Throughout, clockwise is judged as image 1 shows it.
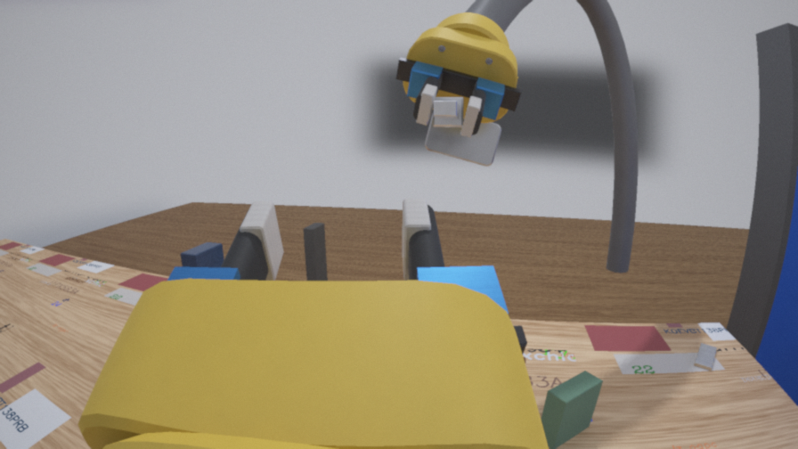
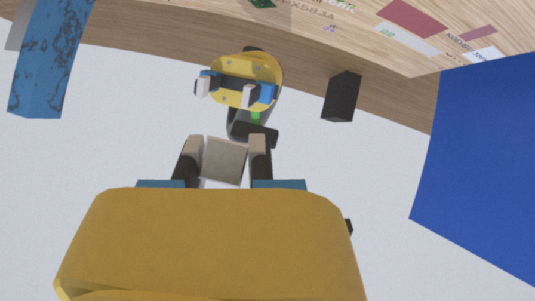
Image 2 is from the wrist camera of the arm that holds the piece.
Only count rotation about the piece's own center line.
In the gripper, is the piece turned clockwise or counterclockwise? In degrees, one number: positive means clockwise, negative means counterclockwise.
-15

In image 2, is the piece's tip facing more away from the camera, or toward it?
away

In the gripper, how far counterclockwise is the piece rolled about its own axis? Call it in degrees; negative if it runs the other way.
15
